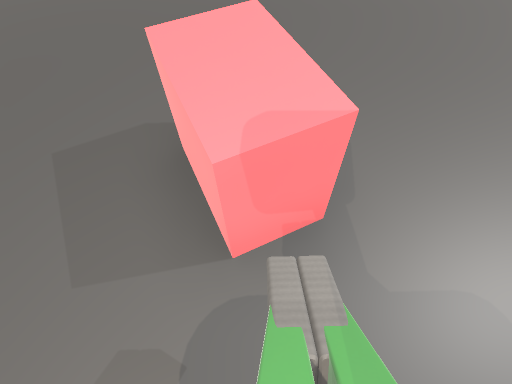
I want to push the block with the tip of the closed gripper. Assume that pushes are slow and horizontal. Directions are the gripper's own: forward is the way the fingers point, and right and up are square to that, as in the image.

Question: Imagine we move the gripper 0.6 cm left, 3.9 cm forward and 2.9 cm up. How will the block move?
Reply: It slides along with almost no turn.

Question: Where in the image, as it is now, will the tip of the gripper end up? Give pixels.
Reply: (267, 148)

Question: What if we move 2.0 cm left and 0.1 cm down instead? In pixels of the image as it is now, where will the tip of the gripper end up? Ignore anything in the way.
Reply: (225, 284)

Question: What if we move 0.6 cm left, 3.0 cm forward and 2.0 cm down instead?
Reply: (271, 277)
